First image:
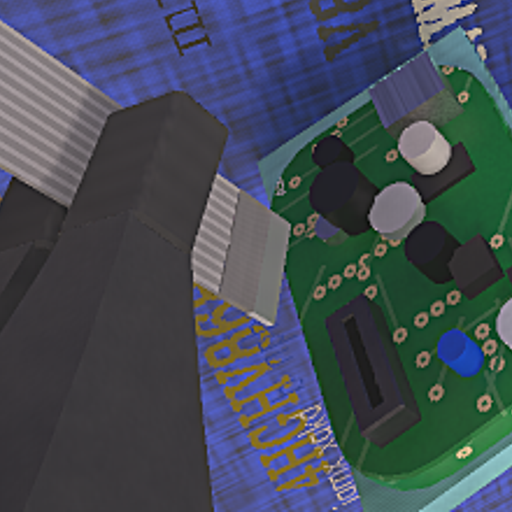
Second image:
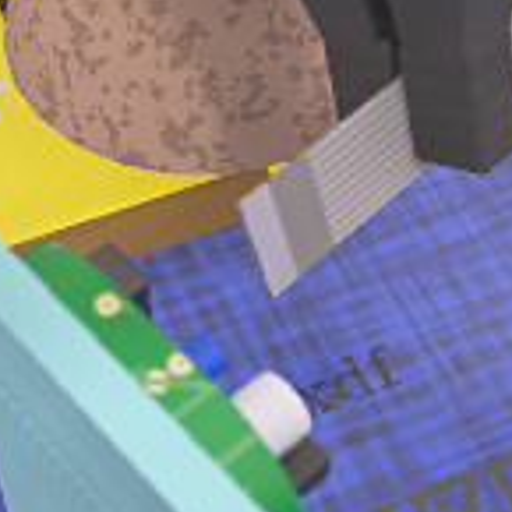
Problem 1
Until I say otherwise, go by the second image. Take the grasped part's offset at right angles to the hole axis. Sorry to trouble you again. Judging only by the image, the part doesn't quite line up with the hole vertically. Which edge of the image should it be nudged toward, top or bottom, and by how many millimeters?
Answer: Top, 2.3 mm
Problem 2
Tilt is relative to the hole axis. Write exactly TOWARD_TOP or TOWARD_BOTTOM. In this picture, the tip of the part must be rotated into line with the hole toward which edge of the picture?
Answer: TOWARD_TOP
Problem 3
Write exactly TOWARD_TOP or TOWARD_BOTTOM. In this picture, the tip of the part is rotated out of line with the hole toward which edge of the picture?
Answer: TOWARD_BOTTOM
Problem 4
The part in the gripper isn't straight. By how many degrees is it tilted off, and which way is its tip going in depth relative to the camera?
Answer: 1.7°, tip toward the camera
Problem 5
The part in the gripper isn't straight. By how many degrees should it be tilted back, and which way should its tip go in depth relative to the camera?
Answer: 1.7°, tip away from the camera
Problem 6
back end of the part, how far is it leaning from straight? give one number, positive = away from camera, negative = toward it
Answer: +1.7°
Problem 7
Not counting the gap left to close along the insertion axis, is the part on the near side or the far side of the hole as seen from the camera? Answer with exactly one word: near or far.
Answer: far
